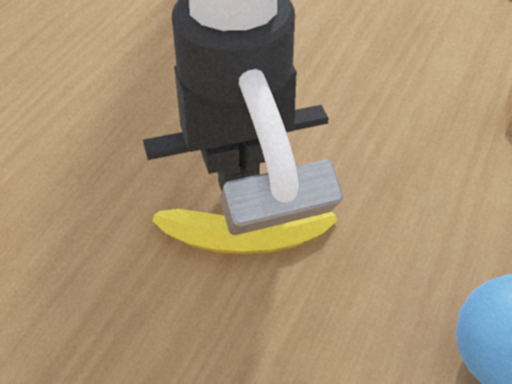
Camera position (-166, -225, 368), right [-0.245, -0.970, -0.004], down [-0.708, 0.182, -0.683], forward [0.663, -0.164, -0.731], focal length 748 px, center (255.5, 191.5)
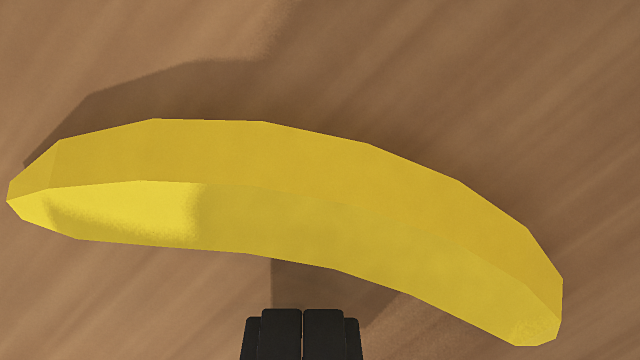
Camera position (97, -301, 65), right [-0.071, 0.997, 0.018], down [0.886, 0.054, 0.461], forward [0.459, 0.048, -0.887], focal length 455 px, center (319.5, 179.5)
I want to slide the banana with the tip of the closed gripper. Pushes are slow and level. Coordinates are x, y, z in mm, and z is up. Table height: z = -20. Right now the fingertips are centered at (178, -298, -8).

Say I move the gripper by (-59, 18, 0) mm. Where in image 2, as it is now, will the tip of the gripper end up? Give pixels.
(426, 107)

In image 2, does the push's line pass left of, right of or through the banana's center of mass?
Right of it

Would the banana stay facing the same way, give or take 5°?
No

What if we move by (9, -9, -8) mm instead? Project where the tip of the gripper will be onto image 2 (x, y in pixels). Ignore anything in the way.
(263, 351)
